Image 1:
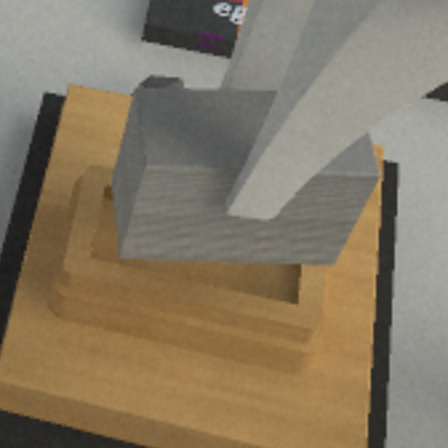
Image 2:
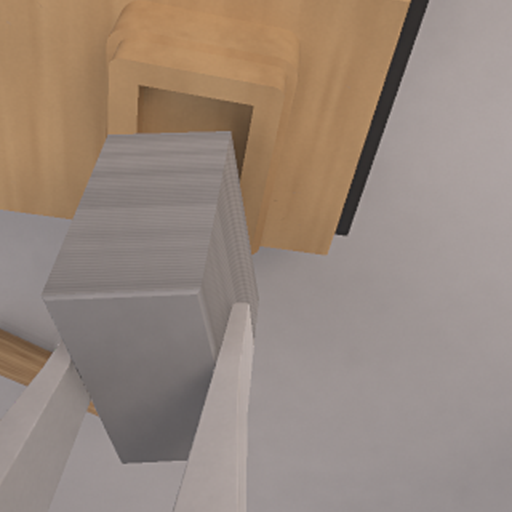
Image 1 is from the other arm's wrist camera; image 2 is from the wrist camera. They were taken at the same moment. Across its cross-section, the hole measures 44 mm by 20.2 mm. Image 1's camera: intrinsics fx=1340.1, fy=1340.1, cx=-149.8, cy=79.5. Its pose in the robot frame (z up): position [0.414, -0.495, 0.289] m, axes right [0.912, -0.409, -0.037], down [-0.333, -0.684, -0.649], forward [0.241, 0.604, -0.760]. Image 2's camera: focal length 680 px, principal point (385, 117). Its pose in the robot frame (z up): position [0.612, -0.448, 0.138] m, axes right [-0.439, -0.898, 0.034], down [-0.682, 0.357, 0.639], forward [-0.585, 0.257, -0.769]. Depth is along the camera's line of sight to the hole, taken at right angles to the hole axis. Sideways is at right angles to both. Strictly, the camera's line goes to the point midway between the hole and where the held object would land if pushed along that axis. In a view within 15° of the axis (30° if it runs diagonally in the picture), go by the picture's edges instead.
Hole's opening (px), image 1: (197, 242)
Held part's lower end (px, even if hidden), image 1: (219, 222)
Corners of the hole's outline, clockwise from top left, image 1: (105, 184), (305, 227), (297, 304), (89, 257)
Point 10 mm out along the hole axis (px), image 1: (205, 216)
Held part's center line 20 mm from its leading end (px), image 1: (240, 167)
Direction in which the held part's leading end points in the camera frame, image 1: [0.01, 0.63, 0.78]
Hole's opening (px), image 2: (187, 180)
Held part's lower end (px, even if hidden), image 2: (192, 223)
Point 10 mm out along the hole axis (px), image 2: (177, 218)
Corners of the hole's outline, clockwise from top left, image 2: (138, 84), (253, 105), (226, 257), (131, 244)
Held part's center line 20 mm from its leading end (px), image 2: (171, 316)
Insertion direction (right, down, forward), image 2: [-0.03, -0.64, 0.77]
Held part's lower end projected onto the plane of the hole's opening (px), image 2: (204, 173)
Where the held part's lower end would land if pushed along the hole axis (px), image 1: (209, 257)

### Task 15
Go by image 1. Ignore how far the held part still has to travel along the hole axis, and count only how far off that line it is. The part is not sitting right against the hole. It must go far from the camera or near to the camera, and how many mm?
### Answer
Far from the camera, by 2.8 mm.

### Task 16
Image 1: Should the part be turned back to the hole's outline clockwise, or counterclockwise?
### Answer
clockwise

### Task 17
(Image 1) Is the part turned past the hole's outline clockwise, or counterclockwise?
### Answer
counterclockwise

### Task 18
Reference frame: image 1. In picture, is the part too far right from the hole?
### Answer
Yes

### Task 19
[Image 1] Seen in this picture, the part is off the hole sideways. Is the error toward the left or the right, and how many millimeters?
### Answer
Toward the right, 3.1 mm

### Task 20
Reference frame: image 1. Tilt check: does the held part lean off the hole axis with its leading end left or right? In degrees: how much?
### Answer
2° left

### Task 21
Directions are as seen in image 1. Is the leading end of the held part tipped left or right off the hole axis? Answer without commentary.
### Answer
Left

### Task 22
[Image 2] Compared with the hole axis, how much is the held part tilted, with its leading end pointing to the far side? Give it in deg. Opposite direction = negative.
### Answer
+2

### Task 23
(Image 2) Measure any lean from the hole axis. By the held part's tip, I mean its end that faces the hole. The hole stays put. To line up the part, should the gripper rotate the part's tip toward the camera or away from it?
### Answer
Rotate the tip 2° toward the camera.
